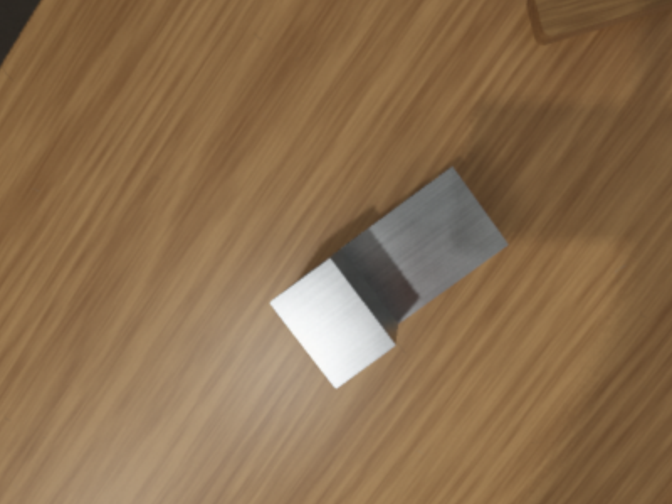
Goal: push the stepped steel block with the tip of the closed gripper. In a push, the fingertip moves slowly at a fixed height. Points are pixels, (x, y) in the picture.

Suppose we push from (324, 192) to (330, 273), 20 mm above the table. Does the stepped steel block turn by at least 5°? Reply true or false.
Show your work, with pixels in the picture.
In the picture, it goes mostly down.
The center of mass is at (373, 284).
The push's line passes left of the center of mass.
Pushing down, left of the center of mass, turns it counterclockwise.
Answer: true
